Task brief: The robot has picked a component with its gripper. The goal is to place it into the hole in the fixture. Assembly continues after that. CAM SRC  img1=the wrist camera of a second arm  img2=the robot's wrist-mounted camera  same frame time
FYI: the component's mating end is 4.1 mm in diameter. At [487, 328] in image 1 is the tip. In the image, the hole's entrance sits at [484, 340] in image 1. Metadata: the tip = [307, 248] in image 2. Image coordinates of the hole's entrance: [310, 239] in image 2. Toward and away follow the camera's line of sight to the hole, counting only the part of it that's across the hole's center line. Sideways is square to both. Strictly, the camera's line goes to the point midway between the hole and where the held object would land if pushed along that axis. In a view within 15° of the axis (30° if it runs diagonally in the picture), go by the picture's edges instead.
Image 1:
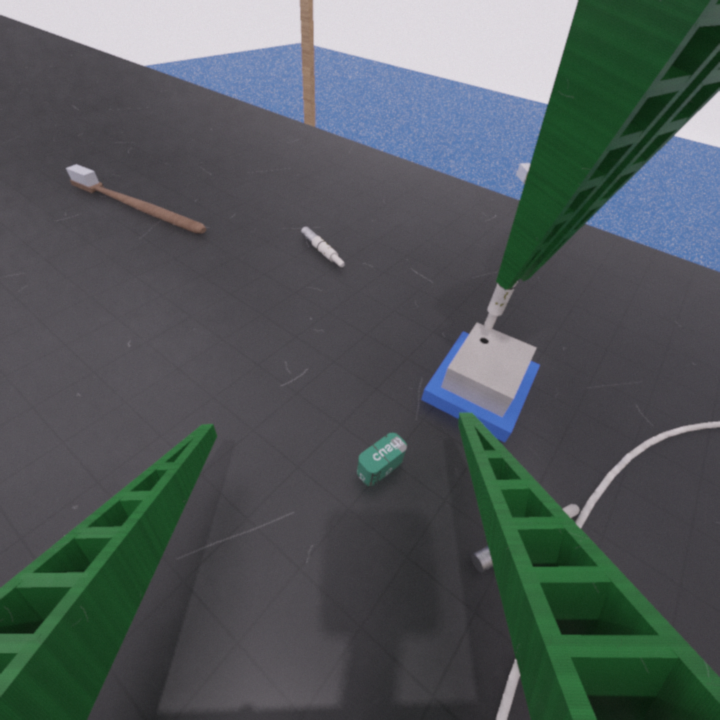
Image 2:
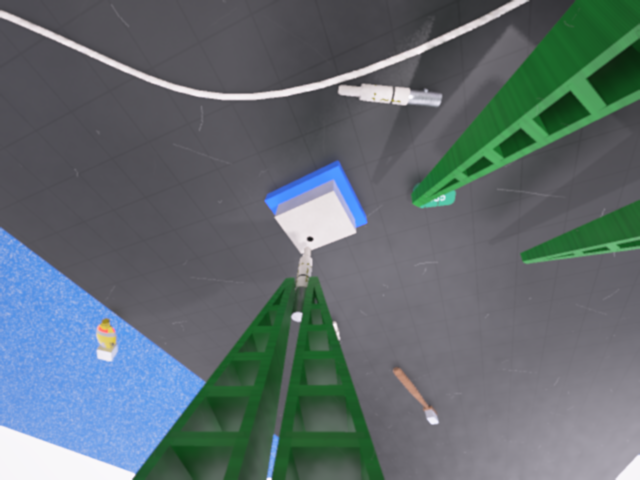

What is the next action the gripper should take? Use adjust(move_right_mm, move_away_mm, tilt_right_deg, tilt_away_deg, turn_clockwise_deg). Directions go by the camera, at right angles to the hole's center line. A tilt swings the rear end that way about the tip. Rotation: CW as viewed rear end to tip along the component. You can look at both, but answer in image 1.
adjust(1.0, -1.9, -1, 0, 0)
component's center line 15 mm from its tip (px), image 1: [497, 304]
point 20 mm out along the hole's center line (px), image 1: [497, 309]
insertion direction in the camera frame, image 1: [-0.06, 0.66, 0.75]
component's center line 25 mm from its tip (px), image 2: [303, 277]
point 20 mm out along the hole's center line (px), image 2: [307, 261]
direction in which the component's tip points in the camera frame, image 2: [0.05, -0.61, 0.79]
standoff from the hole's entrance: 6.4 mm
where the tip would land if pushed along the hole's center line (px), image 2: [308, 241]
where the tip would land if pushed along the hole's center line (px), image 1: [483, 337]
